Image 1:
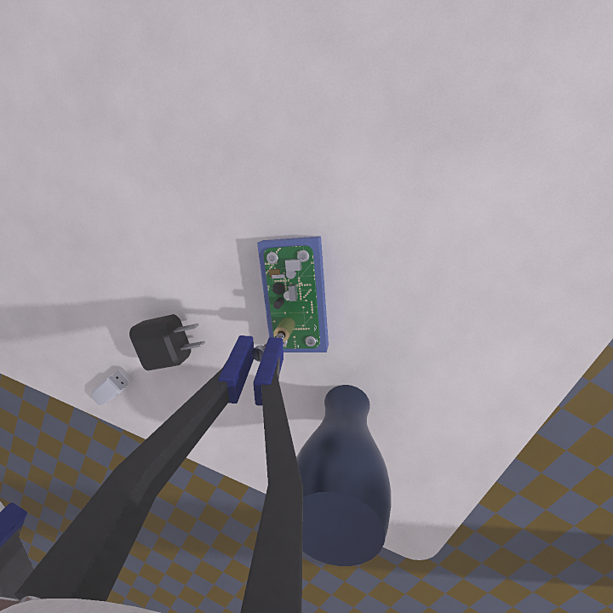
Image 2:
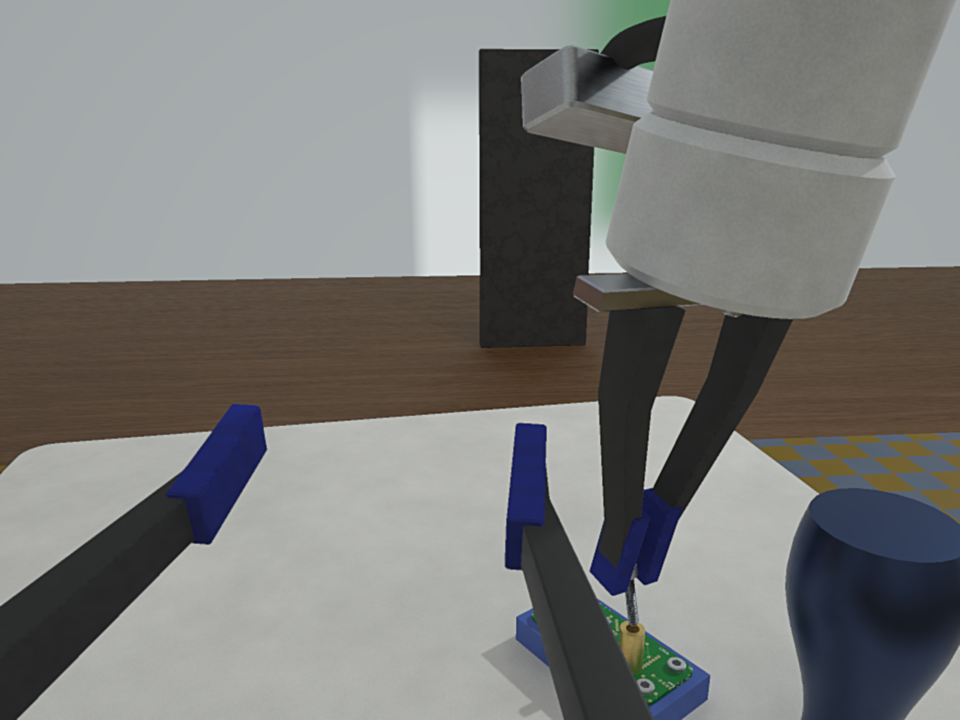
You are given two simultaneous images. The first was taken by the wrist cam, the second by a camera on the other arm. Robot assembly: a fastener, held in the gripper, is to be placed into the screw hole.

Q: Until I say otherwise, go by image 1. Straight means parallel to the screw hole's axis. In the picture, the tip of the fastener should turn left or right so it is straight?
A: left
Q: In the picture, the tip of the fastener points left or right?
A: right
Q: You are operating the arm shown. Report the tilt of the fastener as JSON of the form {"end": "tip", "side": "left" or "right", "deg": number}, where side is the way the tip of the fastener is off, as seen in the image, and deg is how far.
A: {"end": "tip", "side": "right", "deg": 11}
